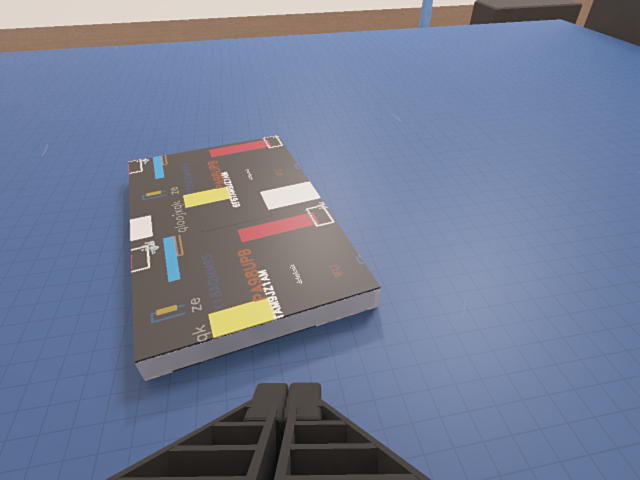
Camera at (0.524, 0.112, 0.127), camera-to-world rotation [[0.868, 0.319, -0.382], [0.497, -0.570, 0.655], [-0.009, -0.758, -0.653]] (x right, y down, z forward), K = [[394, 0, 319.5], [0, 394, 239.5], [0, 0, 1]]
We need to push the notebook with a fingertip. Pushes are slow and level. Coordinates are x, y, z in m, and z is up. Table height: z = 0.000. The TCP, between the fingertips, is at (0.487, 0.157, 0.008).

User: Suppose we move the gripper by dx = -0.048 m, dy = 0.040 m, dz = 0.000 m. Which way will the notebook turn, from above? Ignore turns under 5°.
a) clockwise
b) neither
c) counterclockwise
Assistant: b

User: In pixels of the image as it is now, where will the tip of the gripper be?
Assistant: (247, 275)

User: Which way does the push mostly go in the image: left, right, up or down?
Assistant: up

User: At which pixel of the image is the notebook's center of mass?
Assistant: (231, 221)

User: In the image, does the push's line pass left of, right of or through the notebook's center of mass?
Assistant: Through it
